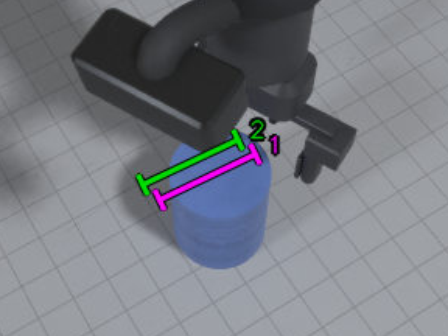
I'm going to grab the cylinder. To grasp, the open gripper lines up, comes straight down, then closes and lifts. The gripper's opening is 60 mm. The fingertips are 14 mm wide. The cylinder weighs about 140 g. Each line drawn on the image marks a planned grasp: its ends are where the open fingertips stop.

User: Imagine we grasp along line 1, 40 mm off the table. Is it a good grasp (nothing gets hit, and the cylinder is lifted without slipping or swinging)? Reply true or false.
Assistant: true
